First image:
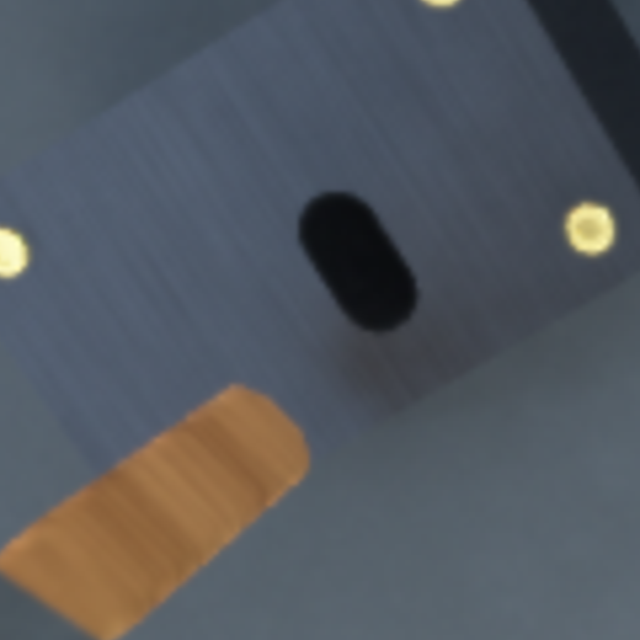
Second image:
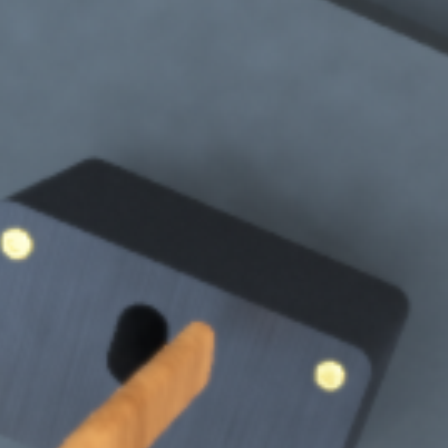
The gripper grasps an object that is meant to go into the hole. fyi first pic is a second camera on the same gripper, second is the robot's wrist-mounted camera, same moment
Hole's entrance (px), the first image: (358, 262)
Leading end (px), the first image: (277, 423)
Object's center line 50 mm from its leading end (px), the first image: (67, 587)
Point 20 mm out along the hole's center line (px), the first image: (295, 302)
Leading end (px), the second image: (205, 347)
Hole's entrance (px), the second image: (137, 346)
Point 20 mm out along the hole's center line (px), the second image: (90, 387)
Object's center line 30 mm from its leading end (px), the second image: (137, 415)
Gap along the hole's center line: 10.5 mm
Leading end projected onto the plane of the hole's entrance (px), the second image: (225, 327)
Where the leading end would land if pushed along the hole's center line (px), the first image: (310, 397)
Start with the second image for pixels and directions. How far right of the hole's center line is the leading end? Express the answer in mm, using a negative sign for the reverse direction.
13.2
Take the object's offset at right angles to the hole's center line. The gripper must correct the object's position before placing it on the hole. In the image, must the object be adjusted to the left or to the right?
To the left
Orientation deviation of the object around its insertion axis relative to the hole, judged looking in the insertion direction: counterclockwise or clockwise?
counterclockwise
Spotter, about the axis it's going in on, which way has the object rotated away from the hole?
Counterclockwise
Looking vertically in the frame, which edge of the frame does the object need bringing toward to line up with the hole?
The bottom edge
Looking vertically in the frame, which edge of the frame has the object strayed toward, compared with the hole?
The top edge
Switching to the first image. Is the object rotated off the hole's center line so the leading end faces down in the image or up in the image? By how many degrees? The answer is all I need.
0 degrees
